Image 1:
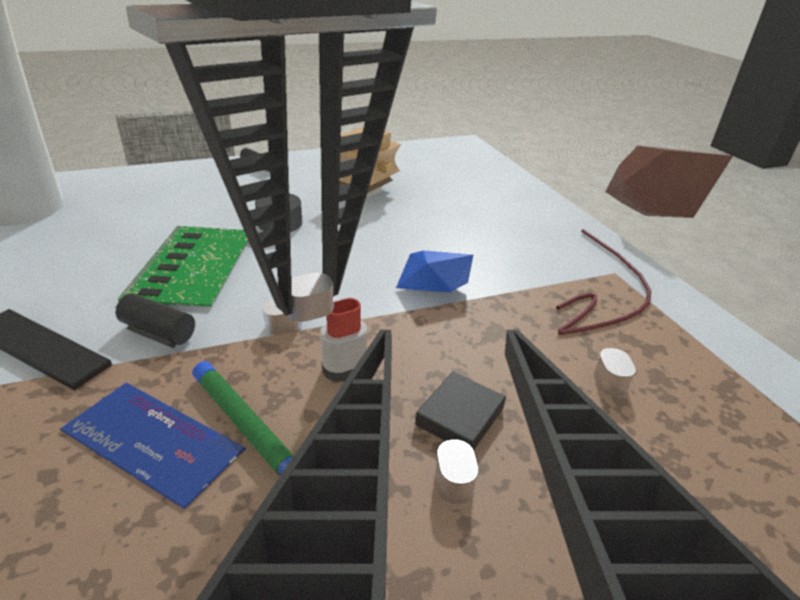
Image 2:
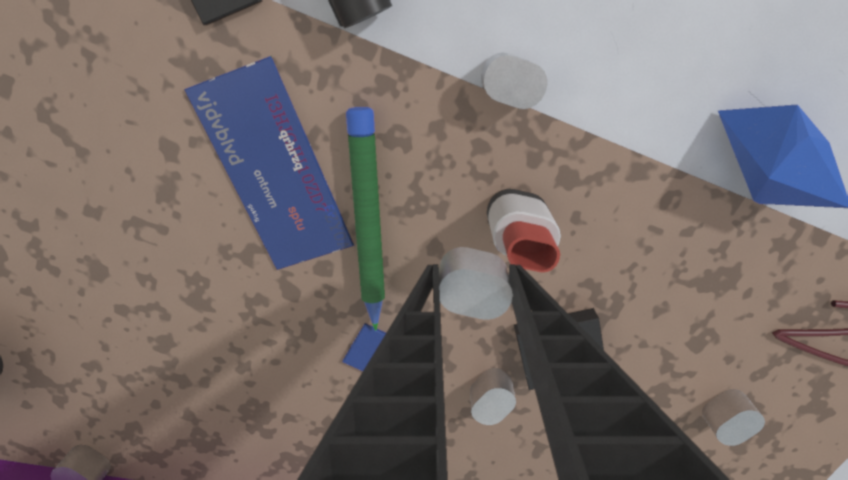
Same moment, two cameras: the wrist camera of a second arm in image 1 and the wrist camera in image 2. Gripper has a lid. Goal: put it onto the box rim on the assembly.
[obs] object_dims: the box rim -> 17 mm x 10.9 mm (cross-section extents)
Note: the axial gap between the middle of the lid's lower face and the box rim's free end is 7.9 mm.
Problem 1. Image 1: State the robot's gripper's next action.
Shift the lid 15.4 mm right and 12.6 mm to the far side. Then slide it straight on.
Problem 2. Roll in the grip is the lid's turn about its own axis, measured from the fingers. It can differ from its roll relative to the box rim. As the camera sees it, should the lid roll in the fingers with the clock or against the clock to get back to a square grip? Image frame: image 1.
against the clock
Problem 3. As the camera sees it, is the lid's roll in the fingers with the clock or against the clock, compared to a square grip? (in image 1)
with the clock
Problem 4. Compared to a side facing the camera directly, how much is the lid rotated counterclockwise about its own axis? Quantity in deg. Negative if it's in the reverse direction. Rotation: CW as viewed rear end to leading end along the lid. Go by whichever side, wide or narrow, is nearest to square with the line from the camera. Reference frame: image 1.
18
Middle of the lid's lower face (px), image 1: (309, 309)
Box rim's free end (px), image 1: (343, 306)
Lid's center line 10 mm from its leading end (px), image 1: (308, 291)
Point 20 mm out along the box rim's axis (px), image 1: (342, 270)
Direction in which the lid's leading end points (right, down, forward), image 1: [-0.06, 0.79, 0.61]
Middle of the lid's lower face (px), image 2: (473, 270)
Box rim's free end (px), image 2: (533, 255)
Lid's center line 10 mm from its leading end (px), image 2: (474, 287)
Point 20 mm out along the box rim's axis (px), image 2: (545, 285)
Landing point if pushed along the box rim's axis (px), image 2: (471, 259)
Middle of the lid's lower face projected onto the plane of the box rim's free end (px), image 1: (310, 323)
